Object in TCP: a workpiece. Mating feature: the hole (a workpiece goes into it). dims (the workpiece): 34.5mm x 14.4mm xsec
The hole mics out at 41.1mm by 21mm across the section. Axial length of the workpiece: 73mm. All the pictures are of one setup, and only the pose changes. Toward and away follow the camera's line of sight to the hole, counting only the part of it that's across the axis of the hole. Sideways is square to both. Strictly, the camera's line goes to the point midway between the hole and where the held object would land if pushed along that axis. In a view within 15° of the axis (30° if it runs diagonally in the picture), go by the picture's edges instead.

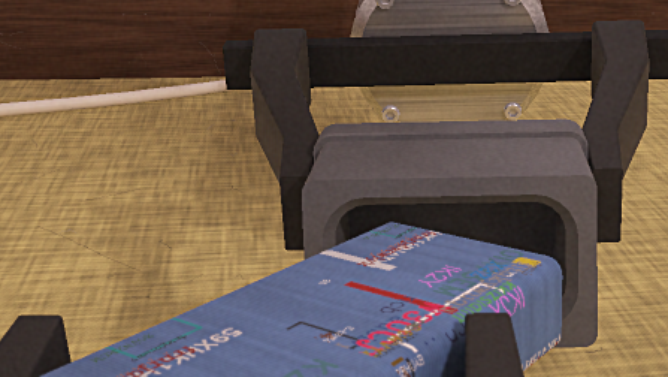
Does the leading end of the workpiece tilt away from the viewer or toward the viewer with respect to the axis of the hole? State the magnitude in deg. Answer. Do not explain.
3 degrees away
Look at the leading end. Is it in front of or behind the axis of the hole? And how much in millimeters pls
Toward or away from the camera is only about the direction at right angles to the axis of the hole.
3 mm in front
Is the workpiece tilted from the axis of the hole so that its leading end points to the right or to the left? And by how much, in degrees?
32 degrees right
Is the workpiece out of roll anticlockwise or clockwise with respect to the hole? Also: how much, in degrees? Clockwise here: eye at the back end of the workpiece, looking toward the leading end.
1 degree clockwise
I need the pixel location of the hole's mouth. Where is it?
x=450, y=264
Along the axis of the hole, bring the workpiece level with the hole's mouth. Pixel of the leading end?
x=467, y=248
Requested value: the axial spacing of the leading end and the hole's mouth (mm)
14

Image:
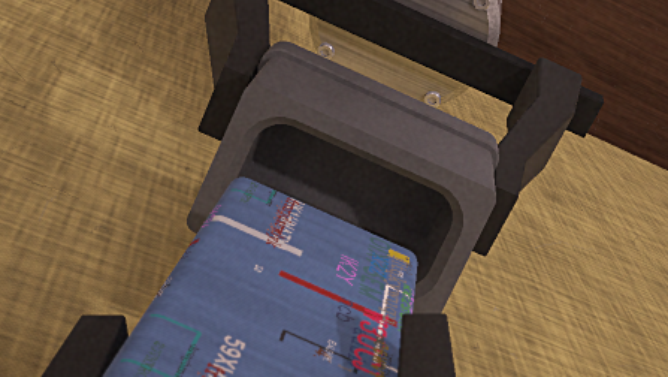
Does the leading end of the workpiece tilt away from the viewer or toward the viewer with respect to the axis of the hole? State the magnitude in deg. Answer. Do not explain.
0 degrees
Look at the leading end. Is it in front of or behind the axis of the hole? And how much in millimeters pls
0 mm
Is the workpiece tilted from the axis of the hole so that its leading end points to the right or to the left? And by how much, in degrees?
0 degrees
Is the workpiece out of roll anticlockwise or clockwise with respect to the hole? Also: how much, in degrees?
0 degrees
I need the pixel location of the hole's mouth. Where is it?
x=341, y=210
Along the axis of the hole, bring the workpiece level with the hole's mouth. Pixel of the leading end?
x=327, y=205
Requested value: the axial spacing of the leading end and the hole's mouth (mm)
21

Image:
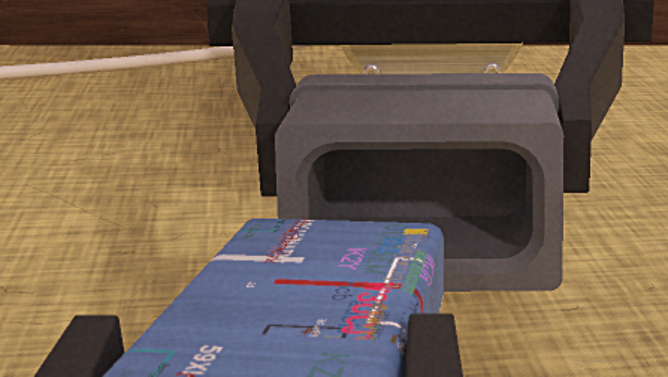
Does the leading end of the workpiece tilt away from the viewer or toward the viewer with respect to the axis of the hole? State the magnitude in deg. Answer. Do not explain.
2 degrees away
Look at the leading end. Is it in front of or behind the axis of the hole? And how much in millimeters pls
7 mm behind
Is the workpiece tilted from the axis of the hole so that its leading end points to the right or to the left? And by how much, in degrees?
6 degrees right
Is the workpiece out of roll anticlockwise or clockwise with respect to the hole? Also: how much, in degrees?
0 degrees
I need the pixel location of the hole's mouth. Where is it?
x=420, y=208
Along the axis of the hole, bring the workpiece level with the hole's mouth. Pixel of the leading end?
x=351, y=230
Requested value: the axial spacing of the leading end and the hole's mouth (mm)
13

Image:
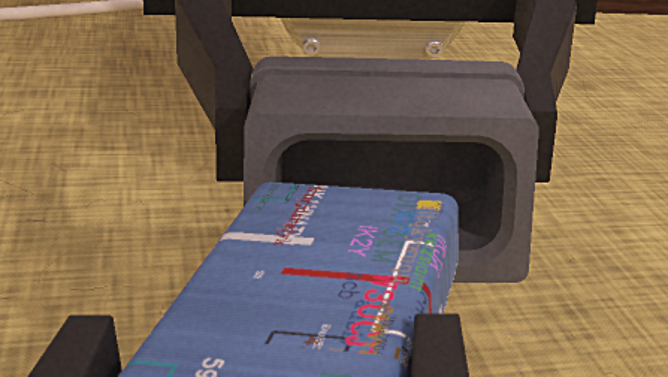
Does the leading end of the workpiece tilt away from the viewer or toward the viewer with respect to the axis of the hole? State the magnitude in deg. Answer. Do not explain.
3 degrees toward
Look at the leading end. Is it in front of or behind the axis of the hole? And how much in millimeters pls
1 mm in front
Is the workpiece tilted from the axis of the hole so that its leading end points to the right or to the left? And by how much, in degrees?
15 degrees right
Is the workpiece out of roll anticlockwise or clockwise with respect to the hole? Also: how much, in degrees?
3 degrees anticlockwise
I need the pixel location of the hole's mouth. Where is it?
x=390, y=200
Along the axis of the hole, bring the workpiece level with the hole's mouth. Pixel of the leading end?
x=356, y=199
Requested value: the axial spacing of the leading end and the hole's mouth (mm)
10

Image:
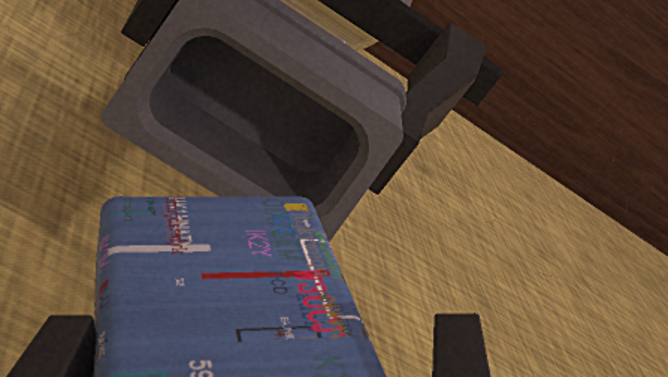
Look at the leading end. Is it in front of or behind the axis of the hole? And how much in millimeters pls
9 mm behind
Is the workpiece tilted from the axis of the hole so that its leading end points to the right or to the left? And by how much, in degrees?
14 degrees left
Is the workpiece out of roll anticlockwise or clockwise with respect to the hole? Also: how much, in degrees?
27 degrees anticlockwise
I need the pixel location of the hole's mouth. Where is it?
x=254, y=127
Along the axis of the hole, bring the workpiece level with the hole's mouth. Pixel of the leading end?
x=234, y=166
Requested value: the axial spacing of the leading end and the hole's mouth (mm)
33

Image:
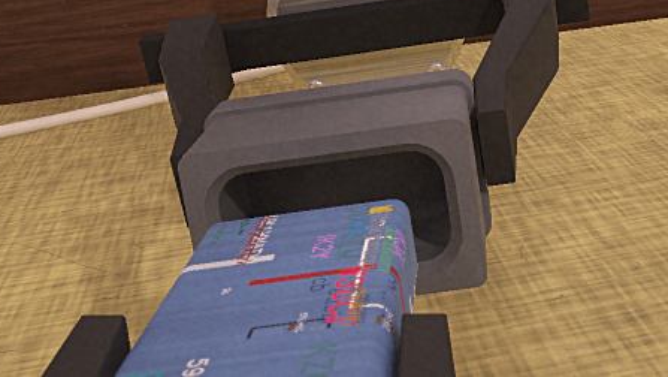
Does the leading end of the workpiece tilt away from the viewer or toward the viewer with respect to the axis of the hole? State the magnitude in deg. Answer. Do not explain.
0 degrees
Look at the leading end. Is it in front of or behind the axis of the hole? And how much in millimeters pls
2 mm behind
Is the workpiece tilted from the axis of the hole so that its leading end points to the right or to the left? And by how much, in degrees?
0 degrees
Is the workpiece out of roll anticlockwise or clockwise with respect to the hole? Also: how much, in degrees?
0 degrees
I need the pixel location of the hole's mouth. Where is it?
x=333, y=221
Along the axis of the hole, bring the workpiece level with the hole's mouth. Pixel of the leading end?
x=321, y=226
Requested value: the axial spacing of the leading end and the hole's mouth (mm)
10

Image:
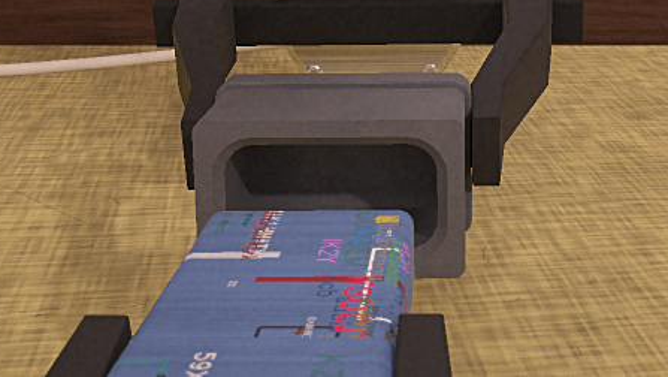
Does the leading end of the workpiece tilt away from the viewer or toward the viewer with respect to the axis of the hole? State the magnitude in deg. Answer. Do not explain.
0 degrees
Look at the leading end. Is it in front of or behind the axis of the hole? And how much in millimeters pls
0 mm
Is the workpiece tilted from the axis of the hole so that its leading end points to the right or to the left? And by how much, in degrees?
0 degrees
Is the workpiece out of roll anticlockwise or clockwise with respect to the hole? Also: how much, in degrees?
0 degrees
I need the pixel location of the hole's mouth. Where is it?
x=330, y=200
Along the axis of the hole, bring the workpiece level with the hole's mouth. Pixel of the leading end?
x=330, y=200
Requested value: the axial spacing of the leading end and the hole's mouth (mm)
23

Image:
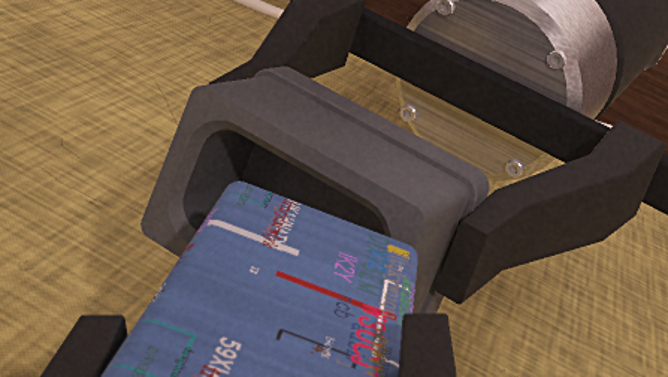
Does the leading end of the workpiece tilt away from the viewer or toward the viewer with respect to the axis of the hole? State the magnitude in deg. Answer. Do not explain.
14 degrees away
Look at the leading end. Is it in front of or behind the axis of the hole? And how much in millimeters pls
11 mm in front
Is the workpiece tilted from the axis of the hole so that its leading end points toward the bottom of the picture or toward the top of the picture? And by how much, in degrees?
17 degrees up
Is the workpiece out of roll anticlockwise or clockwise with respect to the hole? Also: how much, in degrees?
1 degree anticlockwise
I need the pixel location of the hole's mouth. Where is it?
x=274, y=222
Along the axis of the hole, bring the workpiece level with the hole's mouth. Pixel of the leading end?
x=337, y=237
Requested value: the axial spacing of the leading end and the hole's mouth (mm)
9
